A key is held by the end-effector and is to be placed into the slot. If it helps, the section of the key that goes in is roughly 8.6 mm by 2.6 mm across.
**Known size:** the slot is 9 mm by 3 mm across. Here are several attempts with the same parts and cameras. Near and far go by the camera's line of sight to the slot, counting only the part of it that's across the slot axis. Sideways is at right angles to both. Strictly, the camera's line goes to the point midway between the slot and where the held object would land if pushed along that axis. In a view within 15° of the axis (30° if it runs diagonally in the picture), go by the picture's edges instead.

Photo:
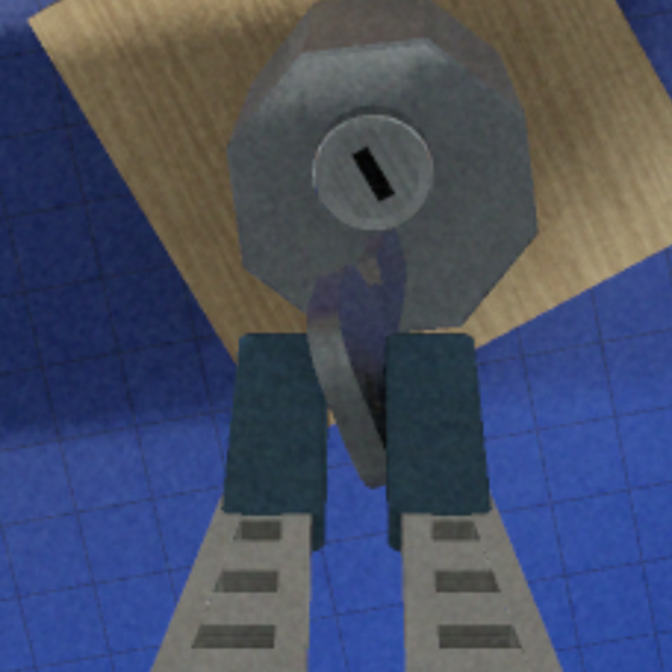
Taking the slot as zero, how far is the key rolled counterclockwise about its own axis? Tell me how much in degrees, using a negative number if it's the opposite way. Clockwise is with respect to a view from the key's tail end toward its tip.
-7
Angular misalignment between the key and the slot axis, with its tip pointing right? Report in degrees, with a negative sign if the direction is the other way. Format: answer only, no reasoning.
+5
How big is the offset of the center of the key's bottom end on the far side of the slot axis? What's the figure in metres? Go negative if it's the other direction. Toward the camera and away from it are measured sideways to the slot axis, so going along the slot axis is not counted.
+0.0035
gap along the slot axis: 0.0168 m

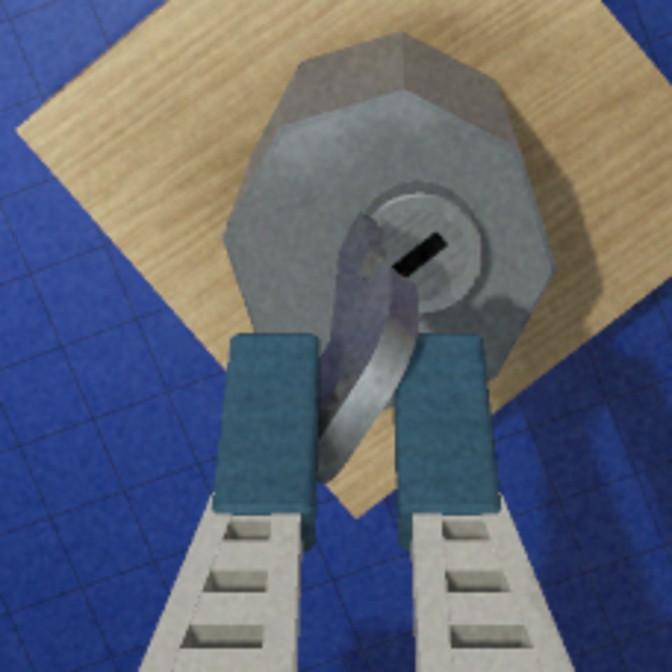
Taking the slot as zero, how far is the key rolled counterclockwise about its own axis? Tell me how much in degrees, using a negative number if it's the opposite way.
+18
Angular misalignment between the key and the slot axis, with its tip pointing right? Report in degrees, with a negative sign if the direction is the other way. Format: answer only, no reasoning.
0
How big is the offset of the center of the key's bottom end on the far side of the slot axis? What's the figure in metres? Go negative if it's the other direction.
-0.0087
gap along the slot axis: 0.0089 m

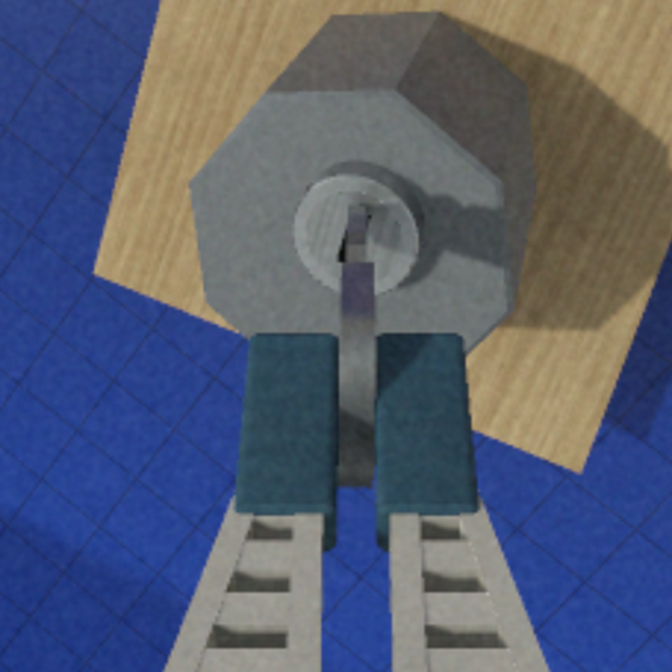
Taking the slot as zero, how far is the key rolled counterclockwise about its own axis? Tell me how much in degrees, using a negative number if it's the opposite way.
+16
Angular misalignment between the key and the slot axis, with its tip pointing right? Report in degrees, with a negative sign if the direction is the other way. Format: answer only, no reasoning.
-11
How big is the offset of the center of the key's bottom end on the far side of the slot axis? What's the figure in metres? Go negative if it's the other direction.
-0.0045
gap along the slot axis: 0.0015 m

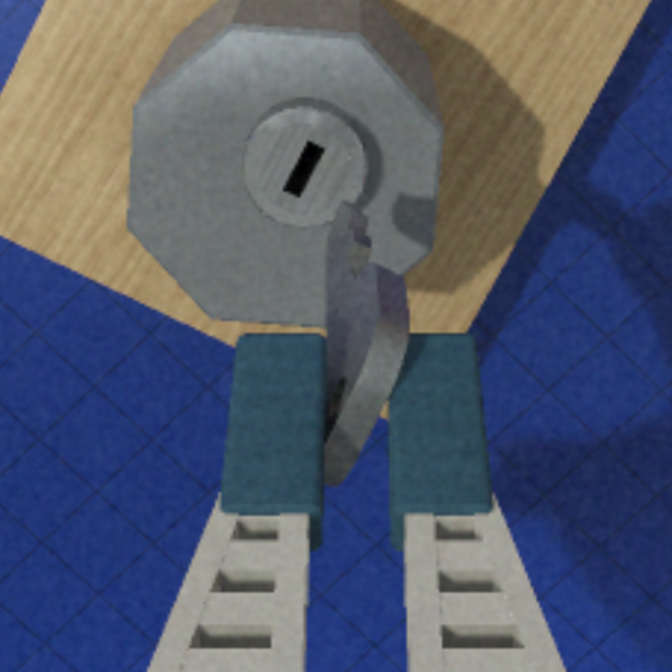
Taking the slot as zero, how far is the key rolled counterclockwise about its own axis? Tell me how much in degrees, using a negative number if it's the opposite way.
+1
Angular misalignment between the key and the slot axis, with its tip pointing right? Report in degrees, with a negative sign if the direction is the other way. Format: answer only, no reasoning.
-1
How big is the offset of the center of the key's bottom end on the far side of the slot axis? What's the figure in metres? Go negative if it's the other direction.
+0.0016
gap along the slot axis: 0.0105 m

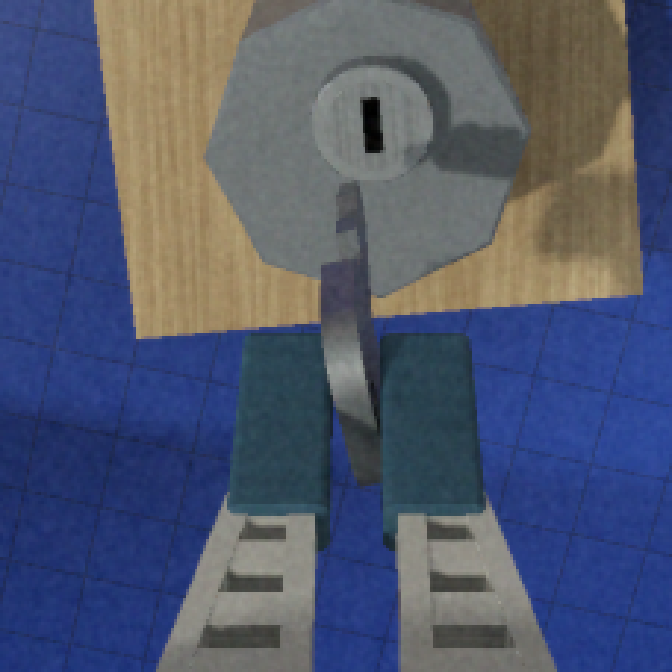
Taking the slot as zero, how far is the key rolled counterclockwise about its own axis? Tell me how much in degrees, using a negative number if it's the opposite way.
+7
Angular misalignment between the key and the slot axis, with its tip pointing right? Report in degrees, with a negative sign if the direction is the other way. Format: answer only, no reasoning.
-1
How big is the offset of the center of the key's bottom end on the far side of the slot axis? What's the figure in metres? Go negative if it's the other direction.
+0.0045
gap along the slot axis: 0.0146 m

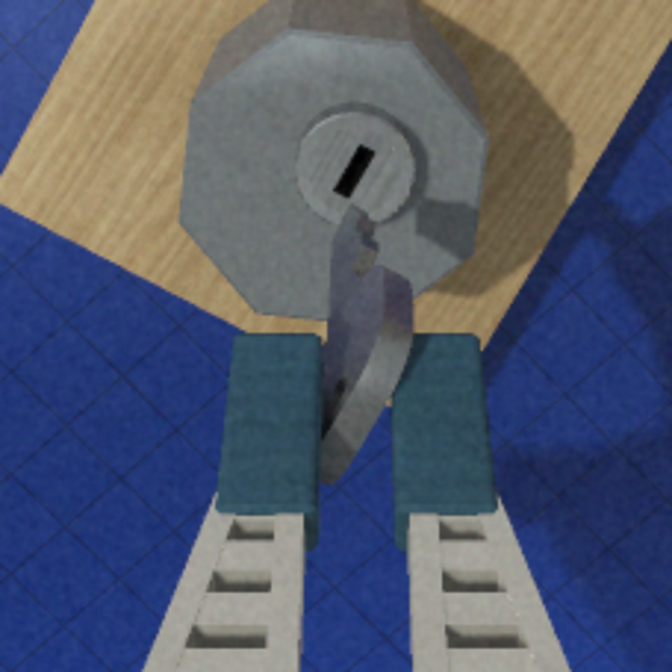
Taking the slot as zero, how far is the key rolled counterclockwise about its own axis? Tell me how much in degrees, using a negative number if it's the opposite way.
0
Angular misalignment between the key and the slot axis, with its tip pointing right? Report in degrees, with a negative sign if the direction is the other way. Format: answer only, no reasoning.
0
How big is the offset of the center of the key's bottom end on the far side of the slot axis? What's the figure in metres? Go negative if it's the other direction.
0.0000
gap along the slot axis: 0.0166 m

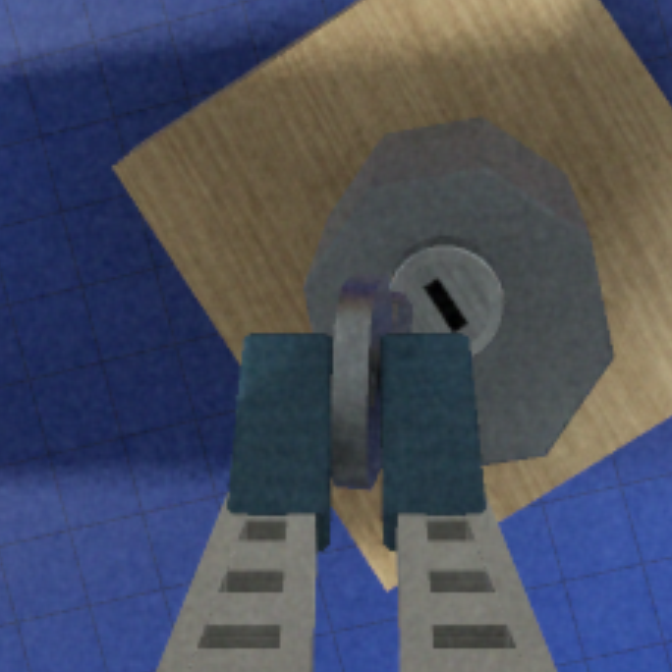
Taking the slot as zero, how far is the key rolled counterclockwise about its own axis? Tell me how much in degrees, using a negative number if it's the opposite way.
-34
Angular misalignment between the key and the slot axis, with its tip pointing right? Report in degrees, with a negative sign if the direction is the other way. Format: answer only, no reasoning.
+4
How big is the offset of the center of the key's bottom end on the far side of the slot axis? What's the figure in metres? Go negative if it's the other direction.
-0.0073
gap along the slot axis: 0.0238 m

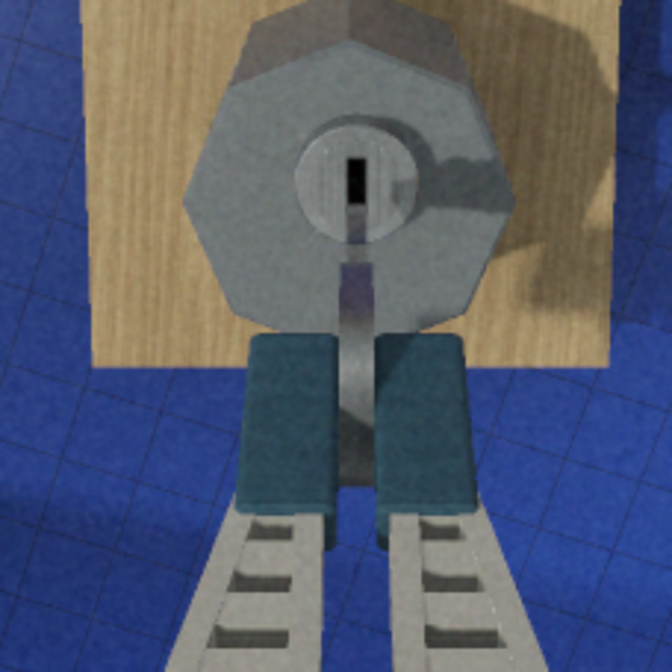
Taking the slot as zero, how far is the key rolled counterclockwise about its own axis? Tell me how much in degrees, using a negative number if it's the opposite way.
0
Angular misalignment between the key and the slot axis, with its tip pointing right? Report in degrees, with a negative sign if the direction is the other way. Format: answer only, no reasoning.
0
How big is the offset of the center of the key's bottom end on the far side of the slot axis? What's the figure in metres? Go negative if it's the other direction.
0.0000
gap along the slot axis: 0.0103 m
